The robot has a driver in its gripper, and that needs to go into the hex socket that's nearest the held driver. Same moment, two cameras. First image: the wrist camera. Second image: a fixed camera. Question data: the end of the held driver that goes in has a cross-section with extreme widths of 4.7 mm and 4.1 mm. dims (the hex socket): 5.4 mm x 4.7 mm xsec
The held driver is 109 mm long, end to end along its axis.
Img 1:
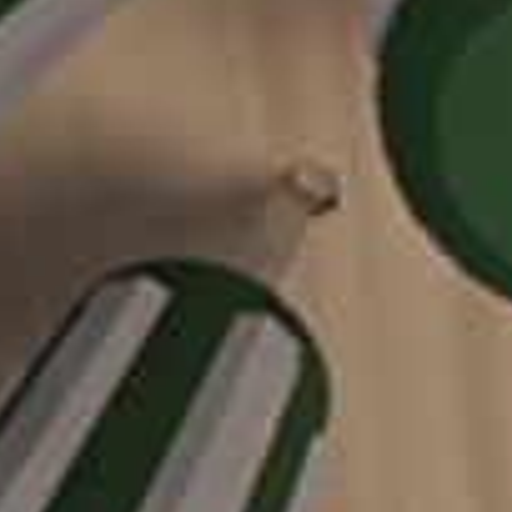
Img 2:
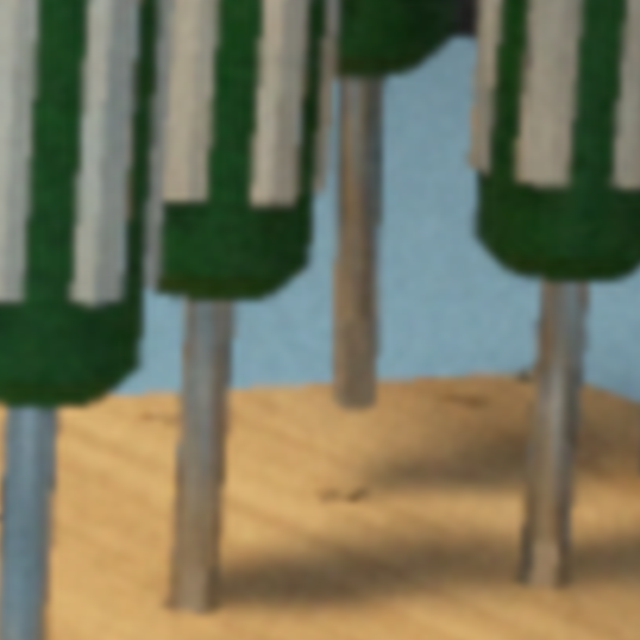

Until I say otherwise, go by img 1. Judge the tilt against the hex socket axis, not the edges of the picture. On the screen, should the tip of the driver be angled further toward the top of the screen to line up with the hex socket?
Yes
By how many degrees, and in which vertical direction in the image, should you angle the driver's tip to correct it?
3° up
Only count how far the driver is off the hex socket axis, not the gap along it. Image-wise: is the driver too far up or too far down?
Too far up
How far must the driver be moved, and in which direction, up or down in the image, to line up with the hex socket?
1.3 mm down
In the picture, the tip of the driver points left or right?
left
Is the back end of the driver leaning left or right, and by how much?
Right, 5°
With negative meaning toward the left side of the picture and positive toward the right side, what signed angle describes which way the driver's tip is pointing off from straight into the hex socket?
-5°
